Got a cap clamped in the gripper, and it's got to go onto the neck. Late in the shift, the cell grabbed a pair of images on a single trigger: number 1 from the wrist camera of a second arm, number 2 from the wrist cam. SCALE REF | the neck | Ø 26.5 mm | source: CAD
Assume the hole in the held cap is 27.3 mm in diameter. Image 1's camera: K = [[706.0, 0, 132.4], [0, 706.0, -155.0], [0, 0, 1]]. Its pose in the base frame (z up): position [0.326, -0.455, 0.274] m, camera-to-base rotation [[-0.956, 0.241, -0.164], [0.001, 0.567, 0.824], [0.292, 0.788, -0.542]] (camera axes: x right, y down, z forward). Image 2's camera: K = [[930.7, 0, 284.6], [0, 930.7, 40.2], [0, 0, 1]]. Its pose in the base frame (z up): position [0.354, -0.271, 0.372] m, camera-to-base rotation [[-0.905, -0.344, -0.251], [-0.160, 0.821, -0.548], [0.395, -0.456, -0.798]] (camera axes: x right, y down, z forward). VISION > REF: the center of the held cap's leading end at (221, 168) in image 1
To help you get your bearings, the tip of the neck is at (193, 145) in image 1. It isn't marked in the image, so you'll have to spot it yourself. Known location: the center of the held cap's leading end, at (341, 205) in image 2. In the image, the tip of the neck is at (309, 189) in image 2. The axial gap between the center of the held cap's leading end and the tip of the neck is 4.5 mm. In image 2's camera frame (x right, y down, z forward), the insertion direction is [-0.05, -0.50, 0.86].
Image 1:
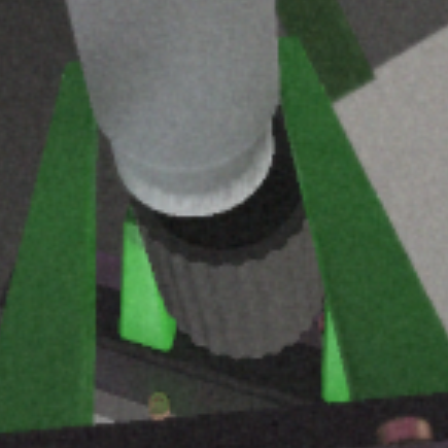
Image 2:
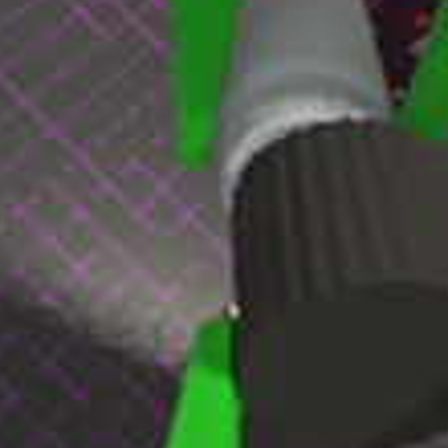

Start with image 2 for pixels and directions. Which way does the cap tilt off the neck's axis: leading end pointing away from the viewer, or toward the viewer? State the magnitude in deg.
toward, 4 degrees
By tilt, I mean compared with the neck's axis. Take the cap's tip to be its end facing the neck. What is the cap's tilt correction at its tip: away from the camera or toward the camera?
The tip needs 4° away from the camera.
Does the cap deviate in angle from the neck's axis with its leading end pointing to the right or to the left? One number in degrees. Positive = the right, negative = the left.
-1
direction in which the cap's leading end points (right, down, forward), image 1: [-0.18, -0.84, -0.50]
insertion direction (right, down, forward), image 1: [-0.14, -0.88, -0.46]
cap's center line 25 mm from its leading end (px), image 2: (368, 347)
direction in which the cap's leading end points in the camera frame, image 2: [-0.08, -0.55, 0.83]
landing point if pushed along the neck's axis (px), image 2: (338, 185)
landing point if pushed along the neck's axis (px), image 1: (219, 150)
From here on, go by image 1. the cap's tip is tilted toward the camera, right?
yes
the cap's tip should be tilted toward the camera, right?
no
